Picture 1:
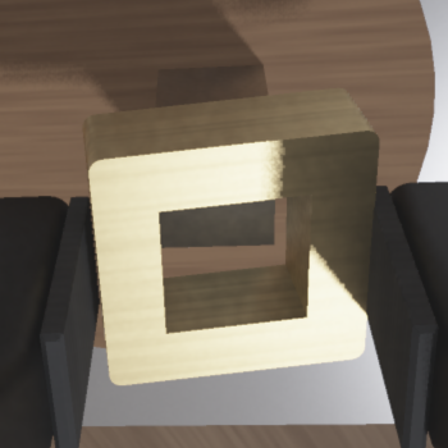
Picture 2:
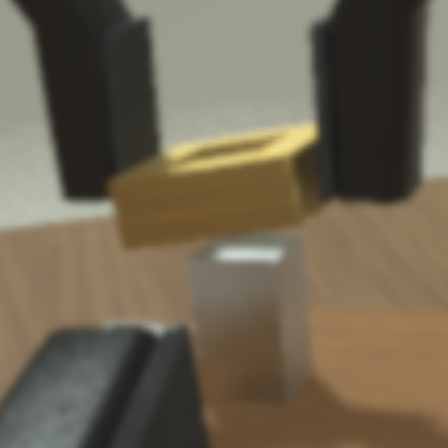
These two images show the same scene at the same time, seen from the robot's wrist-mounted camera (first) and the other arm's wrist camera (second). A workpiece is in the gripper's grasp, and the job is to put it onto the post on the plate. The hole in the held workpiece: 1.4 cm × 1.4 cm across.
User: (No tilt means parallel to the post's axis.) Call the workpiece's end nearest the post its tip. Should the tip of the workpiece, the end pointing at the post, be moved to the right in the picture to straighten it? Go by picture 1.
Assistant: Yes
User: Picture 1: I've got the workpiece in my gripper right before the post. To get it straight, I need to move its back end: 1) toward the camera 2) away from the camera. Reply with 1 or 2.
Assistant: 1
